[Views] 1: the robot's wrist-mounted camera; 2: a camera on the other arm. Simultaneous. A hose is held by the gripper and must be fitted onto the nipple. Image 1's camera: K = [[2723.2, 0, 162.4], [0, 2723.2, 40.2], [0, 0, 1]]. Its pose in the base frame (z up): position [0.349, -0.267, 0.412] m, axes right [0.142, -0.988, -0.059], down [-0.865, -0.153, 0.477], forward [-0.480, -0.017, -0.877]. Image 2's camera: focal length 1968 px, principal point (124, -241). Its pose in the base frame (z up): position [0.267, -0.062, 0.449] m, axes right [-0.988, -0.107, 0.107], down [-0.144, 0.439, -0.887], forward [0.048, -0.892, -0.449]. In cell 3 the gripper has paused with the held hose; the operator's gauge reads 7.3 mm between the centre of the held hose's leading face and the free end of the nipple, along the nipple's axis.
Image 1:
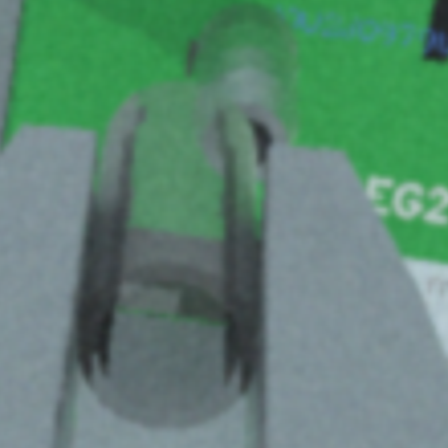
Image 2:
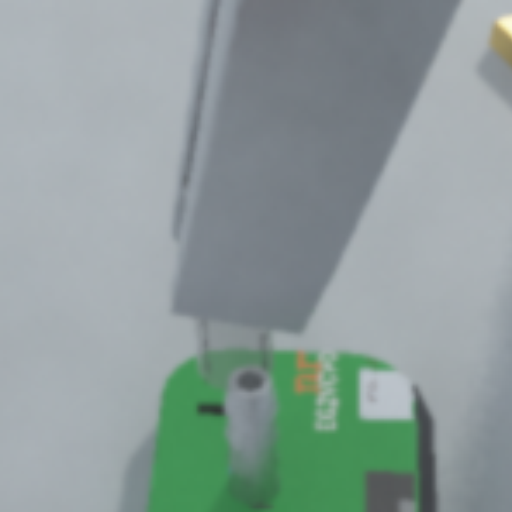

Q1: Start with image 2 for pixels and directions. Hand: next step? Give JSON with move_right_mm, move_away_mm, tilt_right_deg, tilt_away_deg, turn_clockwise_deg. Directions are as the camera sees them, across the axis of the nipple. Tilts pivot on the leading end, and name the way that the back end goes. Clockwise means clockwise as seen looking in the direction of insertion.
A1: {"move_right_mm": 1.9, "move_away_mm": 4.7, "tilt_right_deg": 1, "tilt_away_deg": 0, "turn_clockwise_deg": 0}
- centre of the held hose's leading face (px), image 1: (179, 151)
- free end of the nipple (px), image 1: (245, 143)
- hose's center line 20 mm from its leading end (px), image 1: (172, 262)
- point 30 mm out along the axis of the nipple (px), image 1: (242, 321)
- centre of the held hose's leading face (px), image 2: (236, 366)
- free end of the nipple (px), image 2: (250, 381)
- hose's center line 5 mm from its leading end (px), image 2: (234, 338)
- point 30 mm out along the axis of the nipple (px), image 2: (243, 216)
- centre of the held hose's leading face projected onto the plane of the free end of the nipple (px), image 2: (237, 405)
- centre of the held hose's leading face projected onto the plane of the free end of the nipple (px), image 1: (182, 114)
